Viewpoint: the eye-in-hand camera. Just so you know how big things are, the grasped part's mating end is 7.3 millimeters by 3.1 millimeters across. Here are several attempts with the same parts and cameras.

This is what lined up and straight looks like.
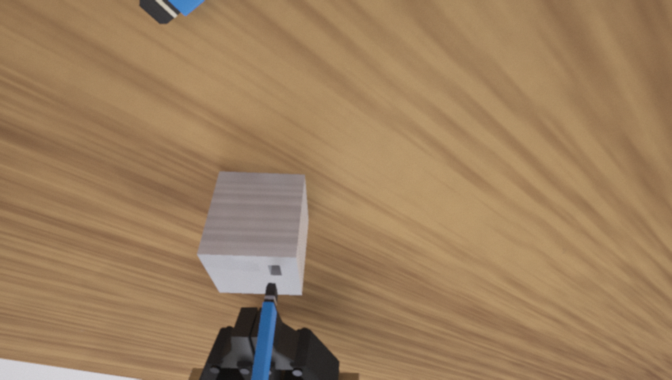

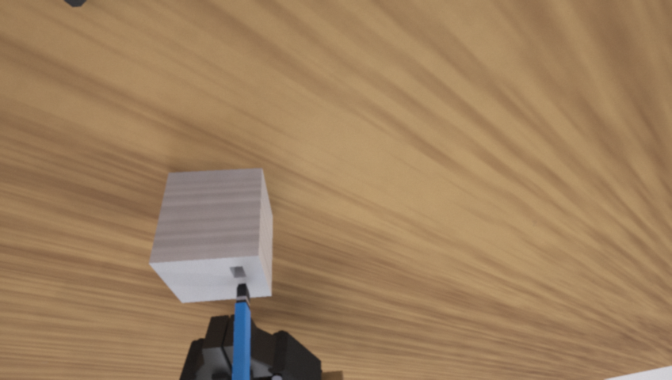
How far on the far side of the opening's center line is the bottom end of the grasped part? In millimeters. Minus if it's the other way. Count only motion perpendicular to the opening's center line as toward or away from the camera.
7
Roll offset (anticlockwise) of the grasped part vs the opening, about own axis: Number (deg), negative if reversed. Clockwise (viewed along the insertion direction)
0

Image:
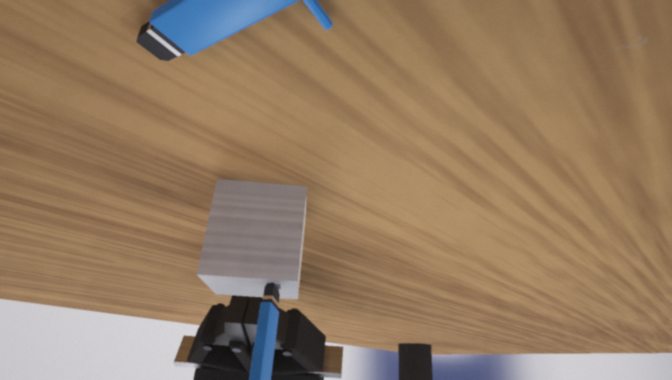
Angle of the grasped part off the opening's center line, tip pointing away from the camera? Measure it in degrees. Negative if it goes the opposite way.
10
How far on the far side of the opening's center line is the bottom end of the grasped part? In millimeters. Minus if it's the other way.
-4
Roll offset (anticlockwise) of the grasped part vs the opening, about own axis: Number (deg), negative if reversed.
15

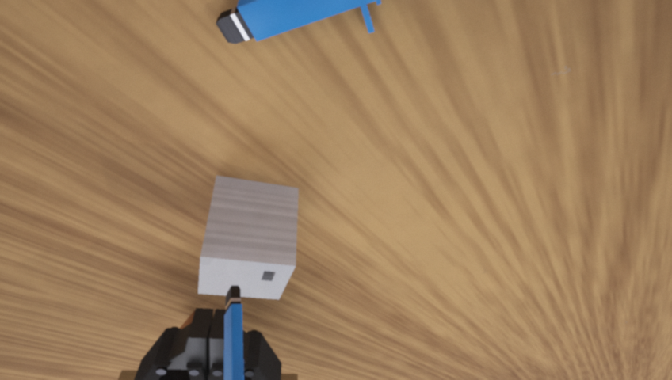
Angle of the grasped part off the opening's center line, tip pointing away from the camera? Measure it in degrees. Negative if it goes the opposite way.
2
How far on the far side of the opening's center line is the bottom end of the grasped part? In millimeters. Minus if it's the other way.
-6
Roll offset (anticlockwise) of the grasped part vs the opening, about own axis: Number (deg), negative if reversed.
-9

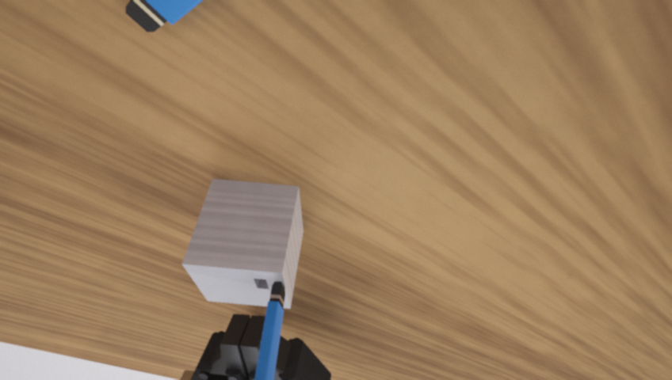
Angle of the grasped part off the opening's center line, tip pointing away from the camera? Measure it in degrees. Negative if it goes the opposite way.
-2
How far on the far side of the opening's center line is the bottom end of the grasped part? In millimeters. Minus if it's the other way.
-3
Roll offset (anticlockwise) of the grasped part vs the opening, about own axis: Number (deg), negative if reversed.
5

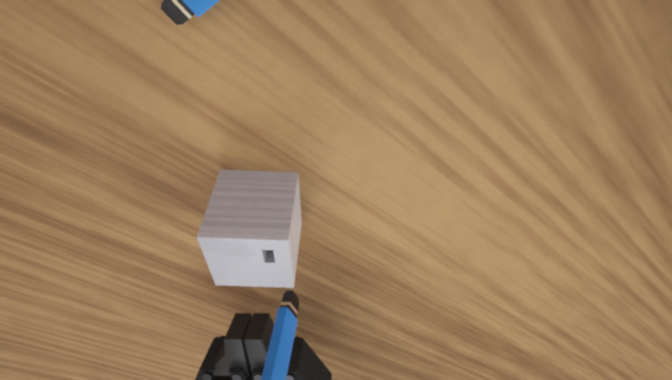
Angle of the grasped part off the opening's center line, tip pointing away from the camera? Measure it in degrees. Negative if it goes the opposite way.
-2
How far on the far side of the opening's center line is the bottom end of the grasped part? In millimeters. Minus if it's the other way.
0
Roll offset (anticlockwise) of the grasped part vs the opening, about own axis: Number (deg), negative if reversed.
18

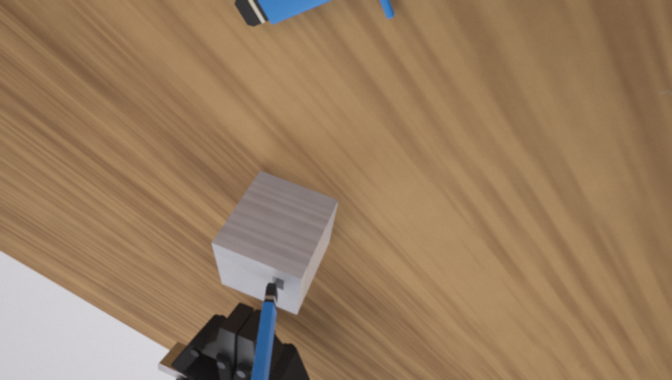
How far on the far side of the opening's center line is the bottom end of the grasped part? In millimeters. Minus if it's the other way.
-1
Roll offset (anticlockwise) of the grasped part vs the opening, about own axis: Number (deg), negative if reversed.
6

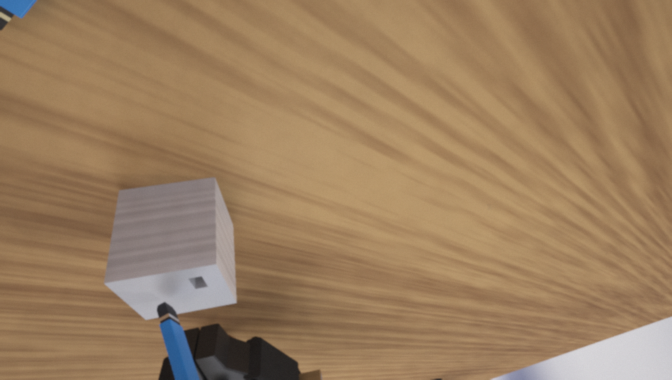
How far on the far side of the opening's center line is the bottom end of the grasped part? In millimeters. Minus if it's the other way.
9
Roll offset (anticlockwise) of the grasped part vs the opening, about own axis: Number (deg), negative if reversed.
6
